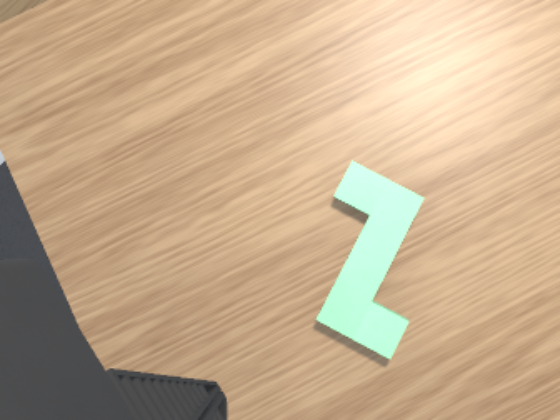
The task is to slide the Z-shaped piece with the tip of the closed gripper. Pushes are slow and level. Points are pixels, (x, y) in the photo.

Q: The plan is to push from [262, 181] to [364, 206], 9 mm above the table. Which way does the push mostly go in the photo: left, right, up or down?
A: right

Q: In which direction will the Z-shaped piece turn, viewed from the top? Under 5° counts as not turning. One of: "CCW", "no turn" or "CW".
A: CW
